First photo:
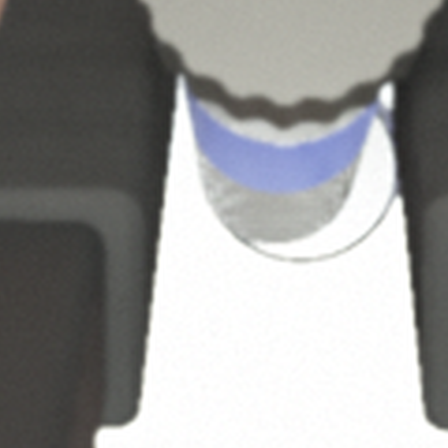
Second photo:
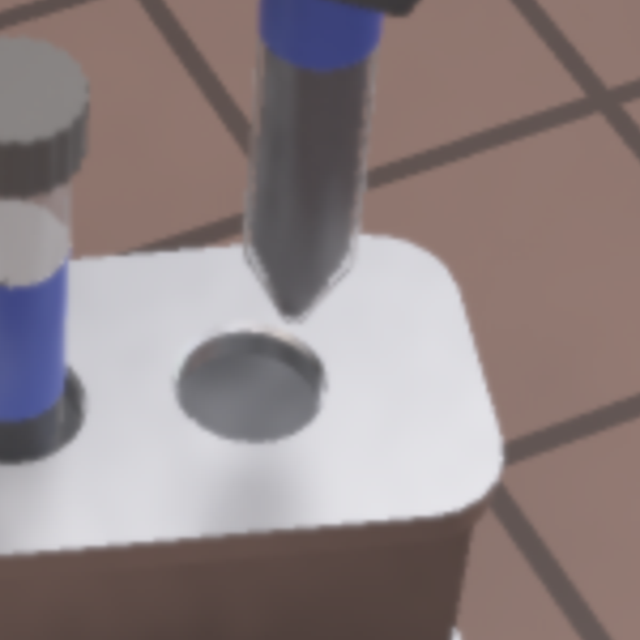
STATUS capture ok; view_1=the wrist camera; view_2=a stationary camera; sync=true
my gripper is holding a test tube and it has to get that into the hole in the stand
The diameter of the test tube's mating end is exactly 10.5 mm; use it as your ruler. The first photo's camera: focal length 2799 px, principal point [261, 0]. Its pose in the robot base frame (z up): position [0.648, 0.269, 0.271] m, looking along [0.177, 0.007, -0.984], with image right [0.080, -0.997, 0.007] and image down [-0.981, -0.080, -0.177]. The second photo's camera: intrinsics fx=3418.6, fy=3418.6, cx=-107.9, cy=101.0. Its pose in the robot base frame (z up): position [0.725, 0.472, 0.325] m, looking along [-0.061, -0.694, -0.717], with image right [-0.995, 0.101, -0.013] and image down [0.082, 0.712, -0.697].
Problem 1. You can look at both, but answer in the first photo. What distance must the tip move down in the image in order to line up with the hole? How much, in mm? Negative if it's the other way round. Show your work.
Tip at [275, 184], hole at [300, 160]
Gap along the axis ≈ 11.5 mm
Pushed straight in, it lands at [273, 202]
Its miss has a component of 41.8 px down in the image
Scale that way ≈ 13.79 px/mm
Offset = 41.8 / 13.79 = 3.0 mm
Answer: -3.0
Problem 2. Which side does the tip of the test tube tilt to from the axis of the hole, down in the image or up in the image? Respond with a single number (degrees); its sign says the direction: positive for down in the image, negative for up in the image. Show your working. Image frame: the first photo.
Tip at [275, 184]
50 mm back along its center line: [283, 59]
If it were straight, that would be at [287, 73]
The difference has a component of 14.1 px up in the image
At about 19.57 px/mm, that's 14.1 / 19.57 = 0.7 mm
Its rear end leans asin(0.7 / 50) = 1° that way, so its tip points down in the image
Answer: +1
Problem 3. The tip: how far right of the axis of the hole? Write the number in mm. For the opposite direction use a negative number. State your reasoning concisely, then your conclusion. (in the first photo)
Tip at [275, 184], hole at [300, 160]
Gap along the axis ≈ 11.5 mm
Pushed straight in, it lands at [273, 202]
Its miss has a component of 27.1 px left
Scale that way ≈ 13.84 px/mm
Offset = 27.1 / 13.84 = 2.0 mm
Answer: -2.0
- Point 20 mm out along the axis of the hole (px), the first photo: [306, 123]
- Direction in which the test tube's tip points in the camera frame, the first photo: [0.00, 0.19, 0.98]
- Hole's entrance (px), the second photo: [249, 381]
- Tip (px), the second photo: [293, 314]
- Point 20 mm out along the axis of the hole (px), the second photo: [262, 243]
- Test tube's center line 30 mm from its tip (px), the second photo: [313, 91]
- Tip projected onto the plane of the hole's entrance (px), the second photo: [285, 392]
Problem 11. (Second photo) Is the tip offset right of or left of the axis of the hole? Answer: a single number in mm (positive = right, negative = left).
+3.5
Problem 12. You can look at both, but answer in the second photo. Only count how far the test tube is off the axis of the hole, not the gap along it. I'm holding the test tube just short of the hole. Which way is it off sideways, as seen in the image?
Right.
